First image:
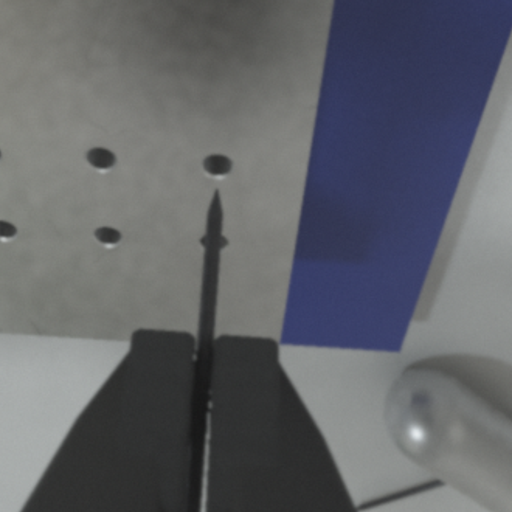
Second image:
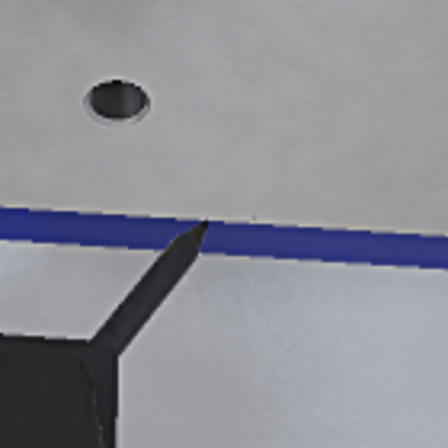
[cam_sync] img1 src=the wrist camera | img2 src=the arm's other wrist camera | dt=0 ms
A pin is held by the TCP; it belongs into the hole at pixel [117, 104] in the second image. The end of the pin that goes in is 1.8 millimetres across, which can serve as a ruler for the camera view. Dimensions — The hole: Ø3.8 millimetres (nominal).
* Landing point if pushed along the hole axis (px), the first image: (220, 133)
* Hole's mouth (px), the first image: (217, 166)
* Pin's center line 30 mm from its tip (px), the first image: (193, 497)
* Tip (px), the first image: (217, 188)
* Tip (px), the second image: (207, 221)
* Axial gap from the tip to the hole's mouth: 0.92 cm
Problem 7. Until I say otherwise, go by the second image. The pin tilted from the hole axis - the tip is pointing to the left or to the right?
Right
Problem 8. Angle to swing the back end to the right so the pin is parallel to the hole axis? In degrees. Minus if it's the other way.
32.5
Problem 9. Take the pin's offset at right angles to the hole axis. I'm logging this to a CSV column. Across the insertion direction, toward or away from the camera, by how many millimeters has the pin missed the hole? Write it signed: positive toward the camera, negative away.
-0.7
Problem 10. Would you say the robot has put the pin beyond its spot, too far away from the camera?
Yes
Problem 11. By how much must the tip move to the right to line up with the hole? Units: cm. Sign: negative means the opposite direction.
-0.56
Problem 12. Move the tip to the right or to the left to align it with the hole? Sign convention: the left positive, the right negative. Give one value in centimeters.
0.56
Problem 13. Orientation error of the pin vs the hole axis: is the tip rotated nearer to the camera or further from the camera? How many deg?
Further, 5.2°
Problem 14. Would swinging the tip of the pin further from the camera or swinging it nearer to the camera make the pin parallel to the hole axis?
Nearer
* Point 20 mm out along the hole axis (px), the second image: (114, 371)
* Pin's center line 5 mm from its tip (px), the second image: (164, 274)
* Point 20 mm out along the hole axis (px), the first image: (209, 302)
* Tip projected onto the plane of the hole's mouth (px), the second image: (201, 110)
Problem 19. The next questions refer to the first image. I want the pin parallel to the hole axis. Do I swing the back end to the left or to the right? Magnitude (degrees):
Right, 1.1°
